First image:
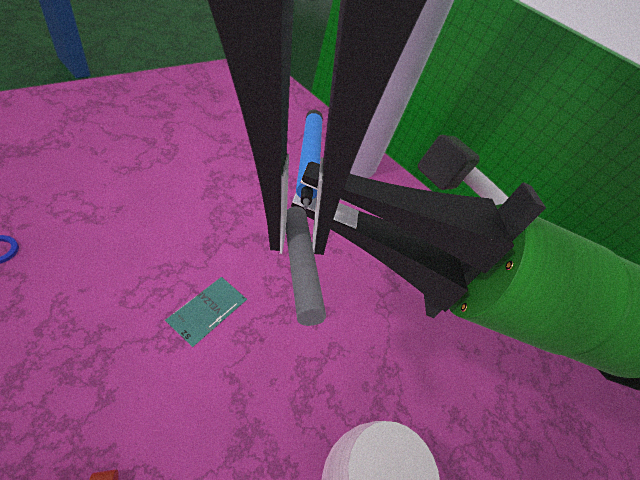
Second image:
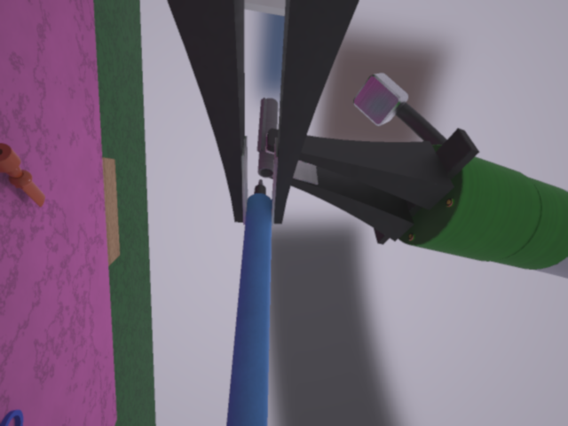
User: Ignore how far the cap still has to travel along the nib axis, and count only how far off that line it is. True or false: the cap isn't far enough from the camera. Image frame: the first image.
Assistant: True
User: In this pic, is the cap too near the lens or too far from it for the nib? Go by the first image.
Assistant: Too near
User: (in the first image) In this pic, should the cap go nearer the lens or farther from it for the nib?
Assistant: Farther
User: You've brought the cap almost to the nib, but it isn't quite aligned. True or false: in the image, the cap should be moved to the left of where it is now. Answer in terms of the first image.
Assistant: False
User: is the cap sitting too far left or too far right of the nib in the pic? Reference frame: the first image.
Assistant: too far left
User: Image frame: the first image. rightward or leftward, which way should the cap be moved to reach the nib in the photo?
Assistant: rightward
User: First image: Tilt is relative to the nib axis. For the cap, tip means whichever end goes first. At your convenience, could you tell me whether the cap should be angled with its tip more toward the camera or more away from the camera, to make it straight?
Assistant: Away
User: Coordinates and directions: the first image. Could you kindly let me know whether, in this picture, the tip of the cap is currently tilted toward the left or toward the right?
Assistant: The tip is tilted toward the left.
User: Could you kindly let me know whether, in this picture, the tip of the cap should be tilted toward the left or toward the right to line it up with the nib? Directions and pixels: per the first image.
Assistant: The tip should be tilted toward the right.
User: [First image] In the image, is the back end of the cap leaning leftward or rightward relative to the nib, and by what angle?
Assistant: Rightward, 11°
